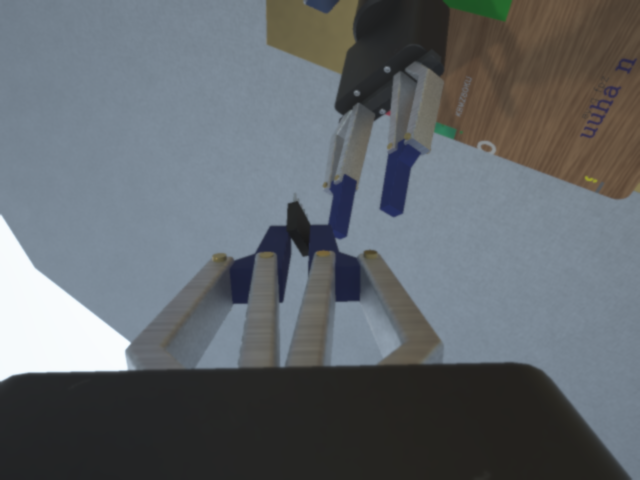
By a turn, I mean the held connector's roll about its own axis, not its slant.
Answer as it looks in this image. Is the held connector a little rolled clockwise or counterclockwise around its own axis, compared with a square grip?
Counterclockwise
